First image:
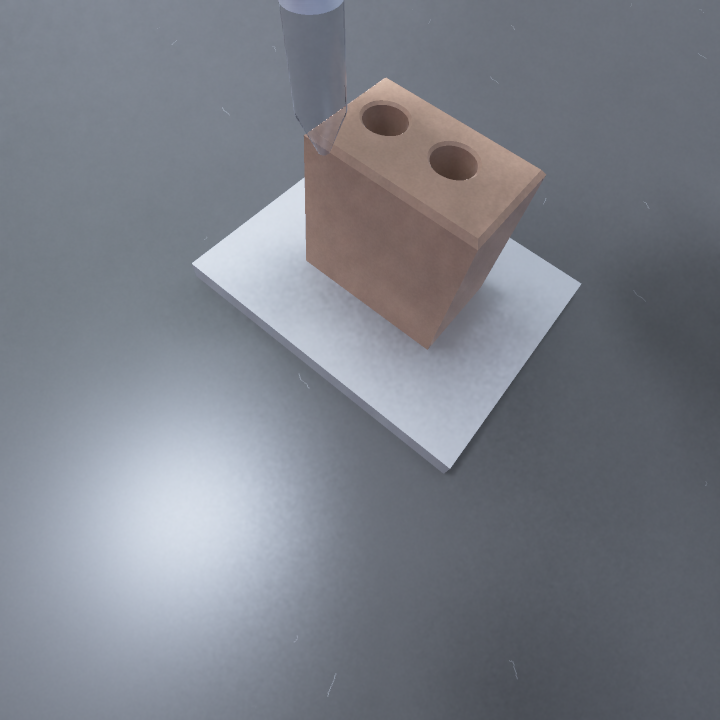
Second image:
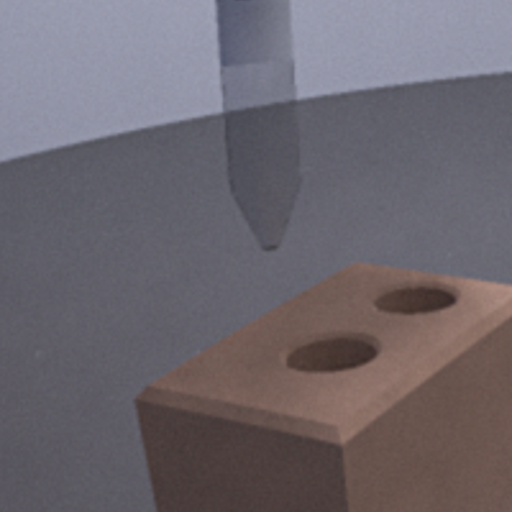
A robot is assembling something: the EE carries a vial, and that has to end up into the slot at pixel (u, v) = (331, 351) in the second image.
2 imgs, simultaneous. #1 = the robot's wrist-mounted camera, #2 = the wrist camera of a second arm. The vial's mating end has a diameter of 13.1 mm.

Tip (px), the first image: (324, 151)
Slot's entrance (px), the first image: (454, 160)
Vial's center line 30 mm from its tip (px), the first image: (313, 27)
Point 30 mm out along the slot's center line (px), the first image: (490, 54)
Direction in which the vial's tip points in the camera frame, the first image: [0.00, 0.45, 0.90]
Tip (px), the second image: (270, 248)
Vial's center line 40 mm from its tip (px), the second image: (255, 37)
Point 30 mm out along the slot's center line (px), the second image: (316, 170)
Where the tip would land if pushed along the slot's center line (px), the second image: (274, 278)
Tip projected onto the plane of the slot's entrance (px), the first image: (323, 169)

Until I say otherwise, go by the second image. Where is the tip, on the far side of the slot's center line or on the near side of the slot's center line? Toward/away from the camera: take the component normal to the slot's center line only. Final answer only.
Far side

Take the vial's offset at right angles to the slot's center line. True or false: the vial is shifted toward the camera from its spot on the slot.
False

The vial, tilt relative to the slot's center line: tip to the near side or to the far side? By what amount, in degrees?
Near side, 5 degrees

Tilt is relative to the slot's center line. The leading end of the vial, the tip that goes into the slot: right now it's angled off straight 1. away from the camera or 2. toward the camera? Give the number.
2

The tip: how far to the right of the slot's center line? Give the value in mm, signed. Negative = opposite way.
-8.6
